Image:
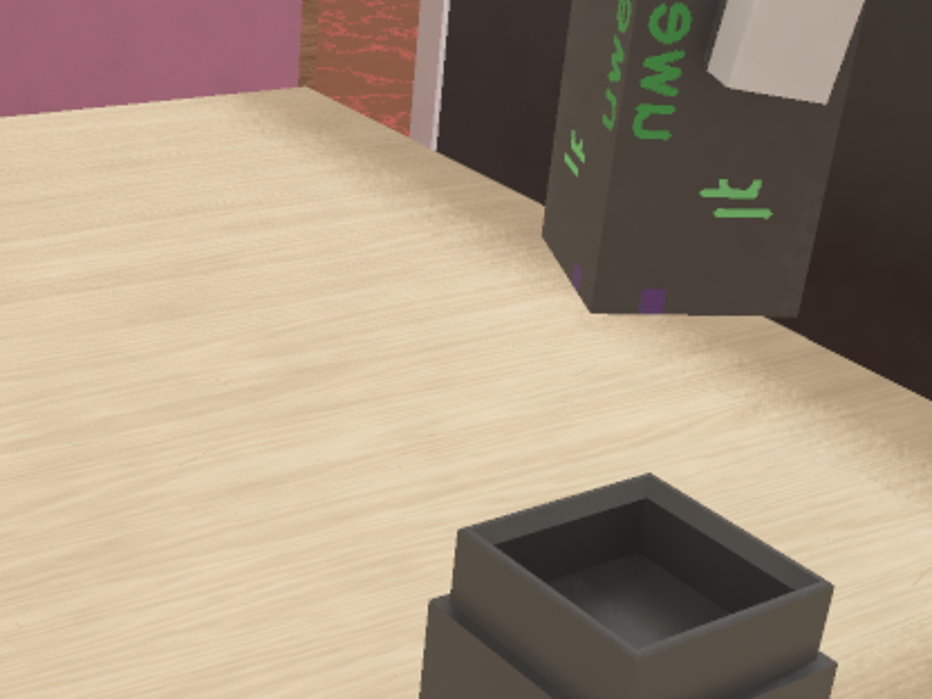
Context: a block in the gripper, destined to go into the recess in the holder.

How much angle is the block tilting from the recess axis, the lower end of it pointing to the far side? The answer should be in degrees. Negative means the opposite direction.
0.3
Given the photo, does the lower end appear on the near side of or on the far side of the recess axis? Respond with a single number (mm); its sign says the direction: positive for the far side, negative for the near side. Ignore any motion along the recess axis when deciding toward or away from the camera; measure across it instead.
-3.7
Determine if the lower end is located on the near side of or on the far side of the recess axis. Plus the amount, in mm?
near side, 3.7 mm
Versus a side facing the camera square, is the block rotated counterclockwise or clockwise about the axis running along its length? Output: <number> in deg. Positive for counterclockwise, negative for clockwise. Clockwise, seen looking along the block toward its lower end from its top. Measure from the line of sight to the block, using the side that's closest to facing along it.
20.0
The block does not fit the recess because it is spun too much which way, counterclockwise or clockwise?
clockwise
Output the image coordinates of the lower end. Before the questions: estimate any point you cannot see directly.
(663, 275)
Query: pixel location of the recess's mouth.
(643, 554)
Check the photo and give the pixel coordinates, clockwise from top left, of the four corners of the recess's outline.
(492, 532), (648, 485), (798, 577), (637, 636)
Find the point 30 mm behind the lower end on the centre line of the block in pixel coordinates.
(708, 13)
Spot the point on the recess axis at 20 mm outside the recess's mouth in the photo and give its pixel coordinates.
(667, 417)
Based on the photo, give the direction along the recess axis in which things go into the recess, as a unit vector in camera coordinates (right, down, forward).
[-0.06, 0.86, 0.50]
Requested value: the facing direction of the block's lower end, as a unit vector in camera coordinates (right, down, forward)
[-0.07, 0.86, 0.51]
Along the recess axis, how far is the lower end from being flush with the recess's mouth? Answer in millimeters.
39.6 mm
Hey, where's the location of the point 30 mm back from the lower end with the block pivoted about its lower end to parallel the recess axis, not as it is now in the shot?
(707, 13)
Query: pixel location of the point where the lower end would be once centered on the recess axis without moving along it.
(694, 268)
